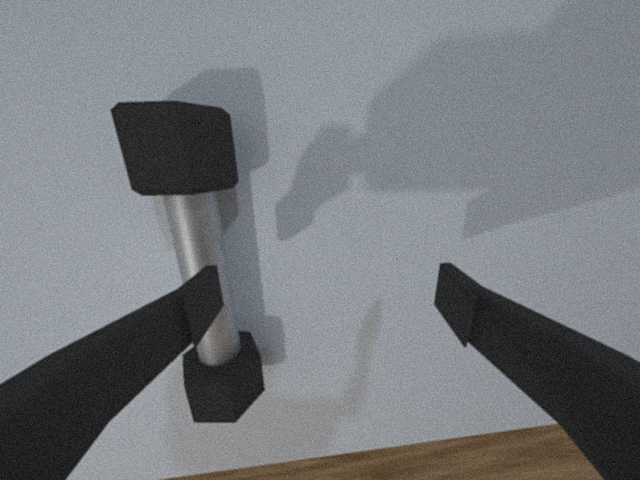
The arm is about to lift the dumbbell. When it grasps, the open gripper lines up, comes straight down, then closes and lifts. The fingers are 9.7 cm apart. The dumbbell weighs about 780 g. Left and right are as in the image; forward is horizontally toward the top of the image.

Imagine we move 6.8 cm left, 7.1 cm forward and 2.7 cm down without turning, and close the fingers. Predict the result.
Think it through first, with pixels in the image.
Open fingertips: (80, 120) and (286, 115)
Their height above the table: 1.8 cm
Way in: clear.
The fingers overlap it by 2.5 cm from their tips.
Width at the pads: 4.9 cm
Once gripped, the pads press on it head-on.
Weight: about 780 g
Center of mass: (206, 279), 8.1 cm horizontally from the middle of where it's gripped
That's more twist than the pads can resist.
Answer: It swings in the fingers, since they grip too far from its center of mass.

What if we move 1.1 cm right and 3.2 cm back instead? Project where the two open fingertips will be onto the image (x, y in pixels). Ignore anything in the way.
(250, 343) and (448, 343)

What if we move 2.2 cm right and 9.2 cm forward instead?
(251, 42) and (549, 32)
